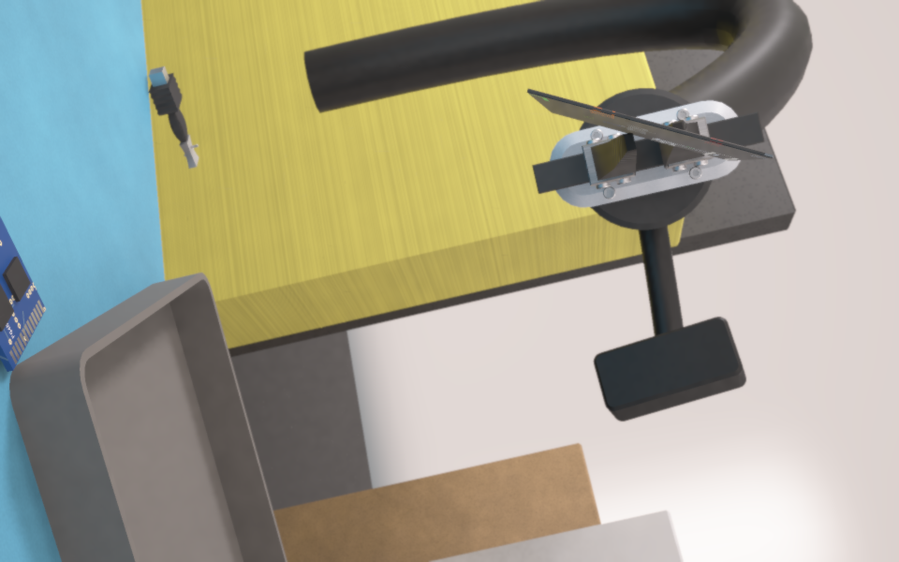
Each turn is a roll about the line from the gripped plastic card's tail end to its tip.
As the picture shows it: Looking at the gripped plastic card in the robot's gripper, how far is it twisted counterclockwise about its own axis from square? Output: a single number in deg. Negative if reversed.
-29

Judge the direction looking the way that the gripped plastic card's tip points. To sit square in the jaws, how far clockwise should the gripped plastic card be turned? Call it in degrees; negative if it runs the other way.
29

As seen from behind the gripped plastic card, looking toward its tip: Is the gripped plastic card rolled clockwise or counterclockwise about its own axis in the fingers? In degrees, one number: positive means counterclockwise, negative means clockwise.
29

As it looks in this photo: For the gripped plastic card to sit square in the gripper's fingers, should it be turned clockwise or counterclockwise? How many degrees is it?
Counterclockwise, 29°
